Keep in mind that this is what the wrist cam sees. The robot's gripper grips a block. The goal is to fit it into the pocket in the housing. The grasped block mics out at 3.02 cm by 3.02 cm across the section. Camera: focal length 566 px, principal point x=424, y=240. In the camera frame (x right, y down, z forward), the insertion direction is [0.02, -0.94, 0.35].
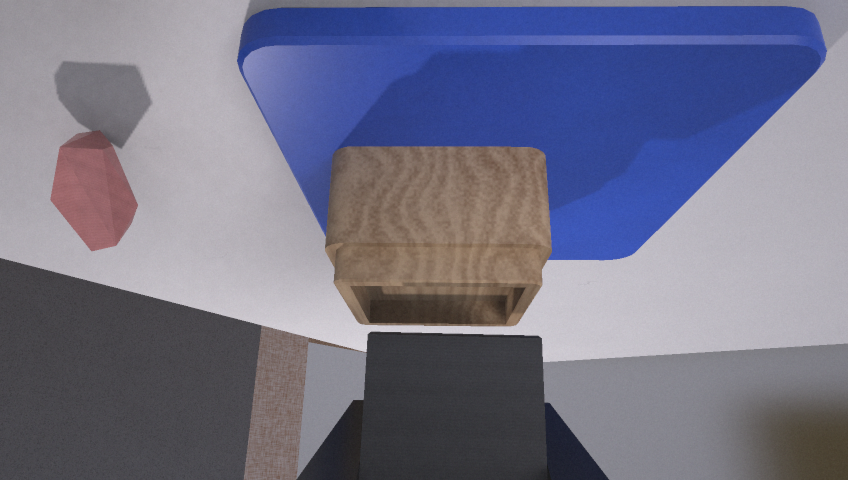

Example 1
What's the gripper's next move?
Shift the block 3.0 mm left and 1.3 mm away from the camera. Then push it straight in.

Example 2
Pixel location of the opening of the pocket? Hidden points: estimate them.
x=437, y=307

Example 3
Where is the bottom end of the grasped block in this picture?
x=452, y=346

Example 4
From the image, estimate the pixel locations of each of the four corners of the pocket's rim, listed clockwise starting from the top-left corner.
x=349, y=285, x=526, y=287, x=505, y=324, x=369, y=322

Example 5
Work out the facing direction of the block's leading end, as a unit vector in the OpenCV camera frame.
[0.03, -0.94, 0.33]

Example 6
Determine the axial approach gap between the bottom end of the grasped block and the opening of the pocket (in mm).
8.2

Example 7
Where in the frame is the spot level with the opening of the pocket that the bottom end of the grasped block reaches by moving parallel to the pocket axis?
x=452, y=305

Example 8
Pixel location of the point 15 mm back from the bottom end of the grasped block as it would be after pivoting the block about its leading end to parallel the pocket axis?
x=452, y=425
